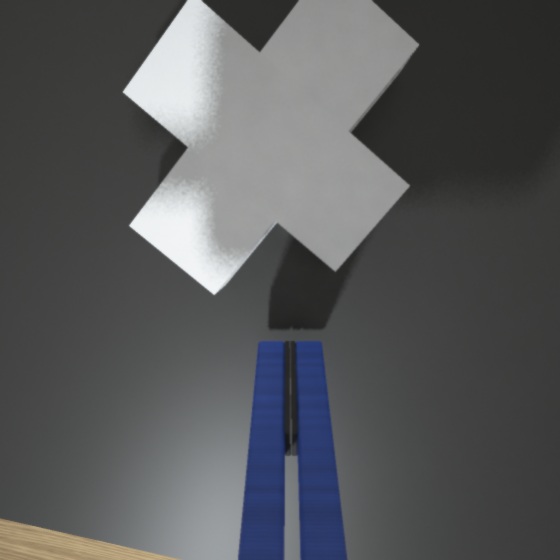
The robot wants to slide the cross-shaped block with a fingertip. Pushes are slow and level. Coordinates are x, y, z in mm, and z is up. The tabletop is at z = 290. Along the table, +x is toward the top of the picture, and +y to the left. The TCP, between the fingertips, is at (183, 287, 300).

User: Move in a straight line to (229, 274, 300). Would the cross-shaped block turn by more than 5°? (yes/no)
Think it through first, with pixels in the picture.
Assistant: The push goes from (290, 352) to (334, 196).
In the picture, it goes mostly up.
The center of mass is at (269, 147).
The push's line passes right of the center of mass.
Pushing up, right of the center of mass, turns it counterclockwise.
Answer: yes
